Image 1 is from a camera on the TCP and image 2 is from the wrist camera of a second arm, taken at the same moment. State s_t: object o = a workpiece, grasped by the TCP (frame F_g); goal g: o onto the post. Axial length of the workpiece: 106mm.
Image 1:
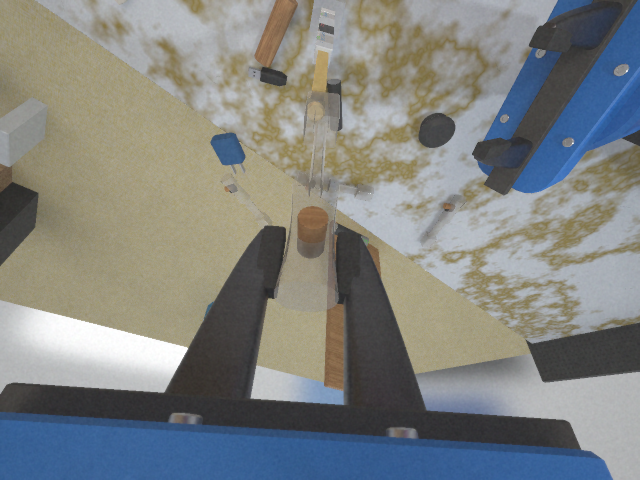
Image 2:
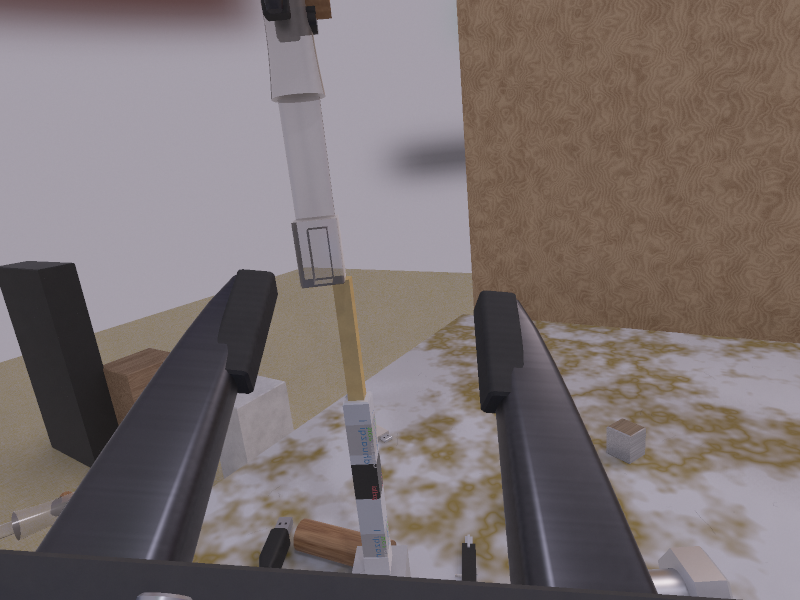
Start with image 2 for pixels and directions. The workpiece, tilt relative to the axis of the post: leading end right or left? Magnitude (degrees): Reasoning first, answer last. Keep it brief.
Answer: Leading end at (324, 281)
50 mm back along its center line: (304, 136)
If it were straight, that would be at (304, 136)
The difference has a component of 0.0 px right
At about 3.02 px/mm, that's 0.0 / 3.02 = 0.0 mm
Its tail end leans asin(0.0 / 50) = 0° that way
So: 0°
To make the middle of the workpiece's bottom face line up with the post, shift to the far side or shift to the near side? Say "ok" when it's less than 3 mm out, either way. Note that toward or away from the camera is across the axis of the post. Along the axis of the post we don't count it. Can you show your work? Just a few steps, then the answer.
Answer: Image 2: leading end at (324, 281), post at (342, 278)
Image 1: leading end at (322, 107), post at (318, 94)
Let g be the gap along the axis, d the offset away from image 2's camera, and s the offset to the right in image 2
s ≈ -6.5 mm
In image 2 it looks -0.3 mm out along the axis: 0.98 g + 0.21 d = -0.3
In image 1 it looks 3.0 mm across the axis (right is positive): -0.99 d - 0.12 s = 3.0
Solving: g = 0.2 mm, d = -2.2 mm
So: ok
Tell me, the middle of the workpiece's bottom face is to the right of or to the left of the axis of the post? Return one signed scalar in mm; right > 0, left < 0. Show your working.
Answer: Leading end at (324, 281), post at (342, 278)
Gap along the axis ≈ 0.2 mm
Pushed straight on, it lands at (324, 281)
Its miss has a component of 17.9 px left
Scale that way ≈ 2.76 px/mm
Offset = 17.9 / 2.76 = 6.5 mm
So: -6.5
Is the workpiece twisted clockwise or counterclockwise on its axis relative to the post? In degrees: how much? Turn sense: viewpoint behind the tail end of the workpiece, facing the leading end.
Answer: counterclockwise, 8°
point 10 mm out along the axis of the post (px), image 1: (317, 103)
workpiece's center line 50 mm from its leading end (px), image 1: (317, 169)
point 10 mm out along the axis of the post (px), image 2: (338, 251)
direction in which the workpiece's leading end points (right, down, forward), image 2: [0.10, 0.96, 0.26]
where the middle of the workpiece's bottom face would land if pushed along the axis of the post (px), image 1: (322, 107)
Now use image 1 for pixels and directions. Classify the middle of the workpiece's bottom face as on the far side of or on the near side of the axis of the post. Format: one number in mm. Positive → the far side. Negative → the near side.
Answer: 6.2
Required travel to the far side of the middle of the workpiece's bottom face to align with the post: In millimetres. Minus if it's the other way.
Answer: -6.2
